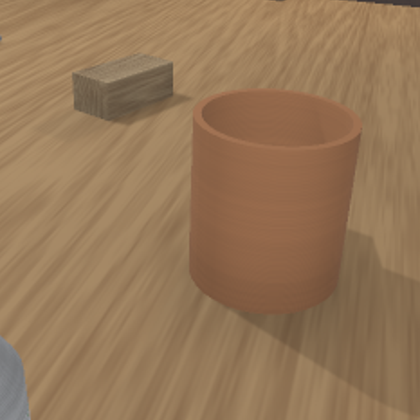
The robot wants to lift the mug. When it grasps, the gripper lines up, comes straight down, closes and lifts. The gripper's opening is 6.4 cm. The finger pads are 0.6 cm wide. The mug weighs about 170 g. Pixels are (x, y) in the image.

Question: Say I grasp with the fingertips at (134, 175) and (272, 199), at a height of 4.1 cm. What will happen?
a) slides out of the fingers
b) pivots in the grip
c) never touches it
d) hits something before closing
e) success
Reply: e
